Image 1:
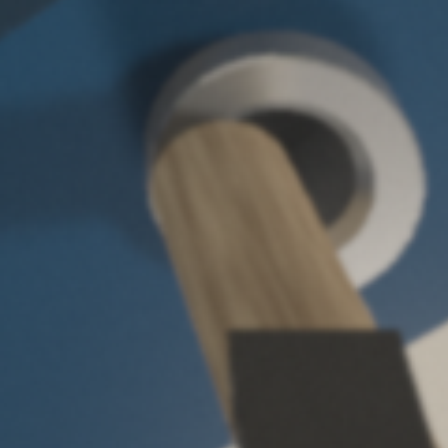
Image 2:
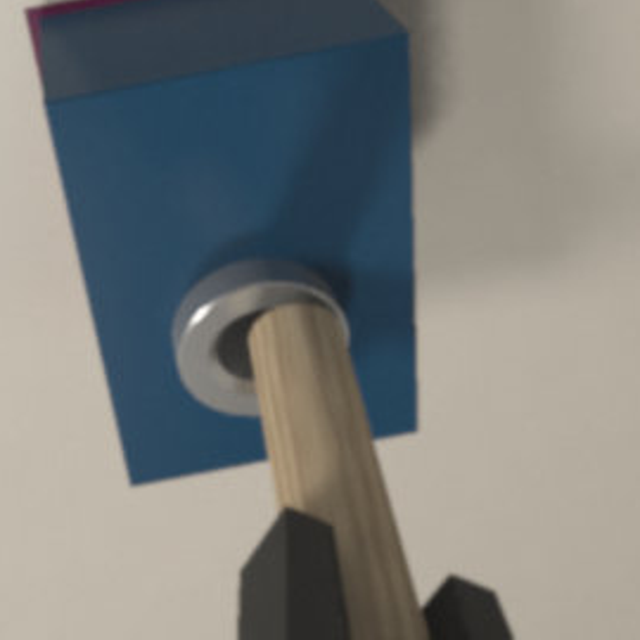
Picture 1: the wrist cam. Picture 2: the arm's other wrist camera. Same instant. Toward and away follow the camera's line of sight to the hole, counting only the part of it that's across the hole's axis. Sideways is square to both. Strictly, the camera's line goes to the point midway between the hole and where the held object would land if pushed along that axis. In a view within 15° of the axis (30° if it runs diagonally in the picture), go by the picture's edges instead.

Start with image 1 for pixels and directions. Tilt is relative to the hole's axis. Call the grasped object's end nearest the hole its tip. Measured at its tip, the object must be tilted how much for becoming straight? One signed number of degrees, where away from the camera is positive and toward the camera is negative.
+4°
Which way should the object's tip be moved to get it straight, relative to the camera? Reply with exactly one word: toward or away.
away
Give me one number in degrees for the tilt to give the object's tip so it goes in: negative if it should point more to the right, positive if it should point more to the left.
-8°
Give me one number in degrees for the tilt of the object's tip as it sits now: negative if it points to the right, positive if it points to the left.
+8°
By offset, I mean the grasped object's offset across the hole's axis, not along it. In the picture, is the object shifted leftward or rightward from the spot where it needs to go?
It's shifted leftward.
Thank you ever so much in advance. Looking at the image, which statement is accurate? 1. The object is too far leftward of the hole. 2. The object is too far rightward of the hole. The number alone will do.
1
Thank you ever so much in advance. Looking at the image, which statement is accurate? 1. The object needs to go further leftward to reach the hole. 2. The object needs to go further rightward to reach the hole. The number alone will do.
2
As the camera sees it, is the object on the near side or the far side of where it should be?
the near side
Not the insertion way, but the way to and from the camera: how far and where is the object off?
2.7 mm too close to the camera
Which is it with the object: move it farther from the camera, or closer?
Move it farther from the camera, 2.7 mm.
